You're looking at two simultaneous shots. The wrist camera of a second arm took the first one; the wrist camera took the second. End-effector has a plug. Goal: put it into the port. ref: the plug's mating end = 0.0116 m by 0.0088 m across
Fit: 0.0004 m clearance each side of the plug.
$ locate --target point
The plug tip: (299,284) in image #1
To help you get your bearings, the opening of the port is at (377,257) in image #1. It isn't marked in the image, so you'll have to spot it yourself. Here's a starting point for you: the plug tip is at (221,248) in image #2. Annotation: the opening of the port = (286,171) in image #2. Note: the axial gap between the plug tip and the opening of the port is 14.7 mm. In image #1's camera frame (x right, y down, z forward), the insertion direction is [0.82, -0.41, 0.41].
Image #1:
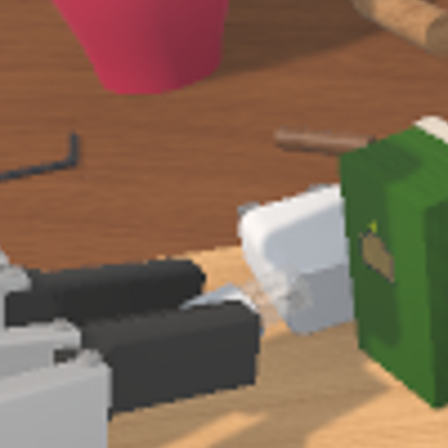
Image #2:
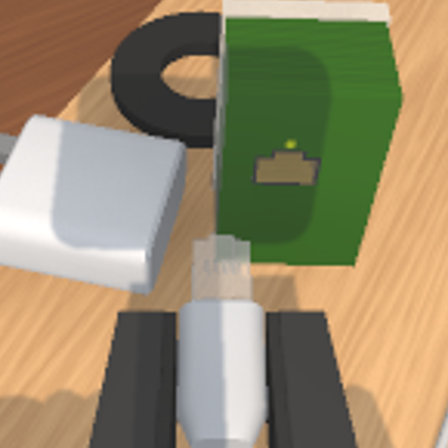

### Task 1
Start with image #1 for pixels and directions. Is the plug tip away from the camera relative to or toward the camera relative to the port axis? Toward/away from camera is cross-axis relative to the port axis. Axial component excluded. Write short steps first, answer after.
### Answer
Image #1: leading end at (299,284), port at (377,257)
Image #2: leading end at (221,248), port at (286,171)
Let g be the gap along the axis, d the offset away from image #1's camera, and s the offset downward in image #1
s ≈ -1.7 mm
In image #1 it looks 20.0 mm out along the axis: 0.9 g + 0.44 d = 20.0
In image #2 it looks -14.4 mm across the axis (right is positive): -0.89 d + 0.46 s = -14.4
Solving: g = 14.7 mm, d = 15.3 mm
So: Away
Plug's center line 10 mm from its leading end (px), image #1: (264,301)
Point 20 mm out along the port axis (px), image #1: (306,288)
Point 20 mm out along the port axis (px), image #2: (291,248)
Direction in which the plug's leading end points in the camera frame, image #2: [0.00, -0.78, 0.63]
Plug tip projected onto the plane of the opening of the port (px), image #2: (221,193)
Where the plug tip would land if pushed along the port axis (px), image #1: (349,262)
